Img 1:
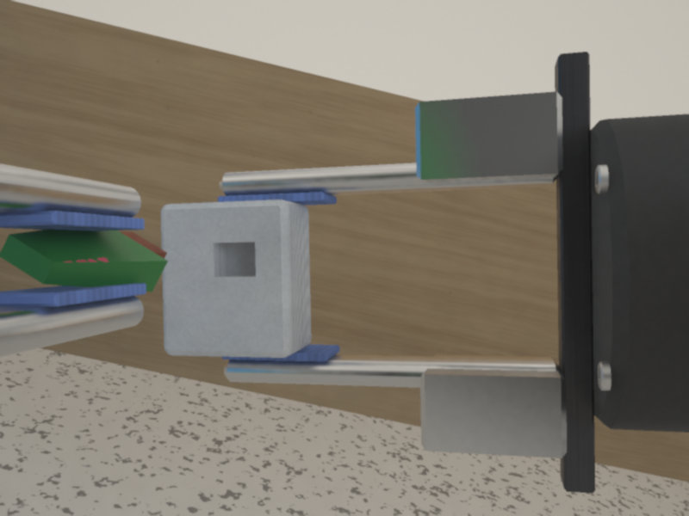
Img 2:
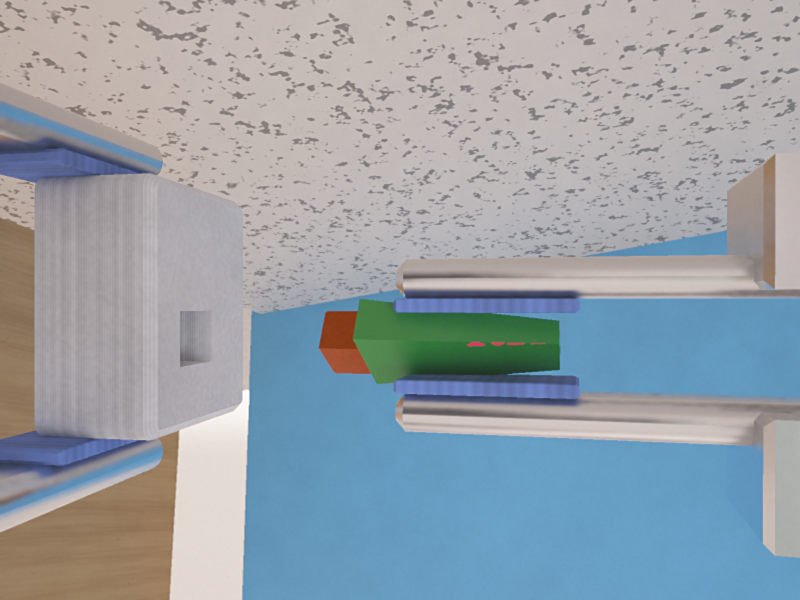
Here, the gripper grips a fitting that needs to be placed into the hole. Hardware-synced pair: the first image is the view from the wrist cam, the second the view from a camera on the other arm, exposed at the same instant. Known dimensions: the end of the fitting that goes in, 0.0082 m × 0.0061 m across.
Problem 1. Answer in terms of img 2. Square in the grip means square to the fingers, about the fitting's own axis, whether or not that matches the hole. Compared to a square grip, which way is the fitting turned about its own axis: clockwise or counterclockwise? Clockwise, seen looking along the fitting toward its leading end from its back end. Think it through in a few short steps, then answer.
Across its leading end, its midline runs from (326, 360) to (332, 325)
Square in the fingers, that would run from (329, 362) to (329, 323)
So it's rolled about 30° clockwise
So: Clockwise

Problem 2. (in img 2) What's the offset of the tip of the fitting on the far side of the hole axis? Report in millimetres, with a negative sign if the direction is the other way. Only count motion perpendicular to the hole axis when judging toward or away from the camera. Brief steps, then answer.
Img 2: leading end at (329, 342), hole at (196, 337)
Img 1: leading end at (143, 256), hole at (234, 259)
Let g be the gap along the axis, d the offset away from img 2's camera, and s the offset downward in img 2
s ≈ 0.6 mm
In img 2 it looks 19.0 mm out along the axis: 0.9 g + 0.44 d = 19.0
In img 1 it looks 17.0 mm out along the axis: 0.39 g + 0.92 d - 0.07 s = 17.0
Solving: g = 15.2 mm, d = 12.1 mm
So: 12.1

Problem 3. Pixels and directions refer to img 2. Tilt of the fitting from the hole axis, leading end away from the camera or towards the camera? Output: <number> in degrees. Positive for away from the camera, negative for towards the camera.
2

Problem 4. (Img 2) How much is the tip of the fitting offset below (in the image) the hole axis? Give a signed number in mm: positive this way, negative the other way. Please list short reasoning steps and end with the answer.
Leading end at (329, 342), hole at (196, 337)
Gap along the axis ≈ 15.3 mm
Pushed straight in, it lands at (232, 341)
Its miss has a component of 3.9 px down in the image
Scale that way ≈ 6.97 px/mm
Offset = 3.9 / 6.97 = 0.6 mm
So: 0.6

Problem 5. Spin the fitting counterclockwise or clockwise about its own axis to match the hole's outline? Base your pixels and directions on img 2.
Counterclockwise

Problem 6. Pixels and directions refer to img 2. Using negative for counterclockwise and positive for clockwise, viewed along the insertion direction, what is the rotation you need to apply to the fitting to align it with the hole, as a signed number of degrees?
-30°

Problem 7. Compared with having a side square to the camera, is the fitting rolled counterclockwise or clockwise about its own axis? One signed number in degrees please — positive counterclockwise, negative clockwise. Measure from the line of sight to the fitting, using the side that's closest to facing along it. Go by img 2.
-27

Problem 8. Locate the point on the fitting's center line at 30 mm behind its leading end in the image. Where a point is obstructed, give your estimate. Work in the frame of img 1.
(41, 258)

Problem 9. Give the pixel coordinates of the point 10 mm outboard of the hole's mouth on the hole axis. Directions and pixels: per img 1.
(213, 260)

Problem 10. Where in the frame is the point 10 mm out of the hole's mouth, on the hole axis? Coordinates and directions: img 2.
(266, 338)

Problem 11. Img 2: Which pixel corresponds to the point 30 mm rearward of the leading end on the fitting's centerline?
(535, 345)

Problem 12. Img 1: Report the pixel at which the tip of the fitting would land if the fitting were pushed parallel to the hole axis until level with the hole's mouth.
(181, 255)

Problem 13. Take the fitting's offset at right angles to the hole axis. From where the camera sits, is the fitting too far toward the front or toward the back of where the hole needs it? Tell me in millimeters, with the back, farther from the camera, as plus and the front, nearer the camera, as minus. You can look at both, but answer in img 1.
+12.0 mm
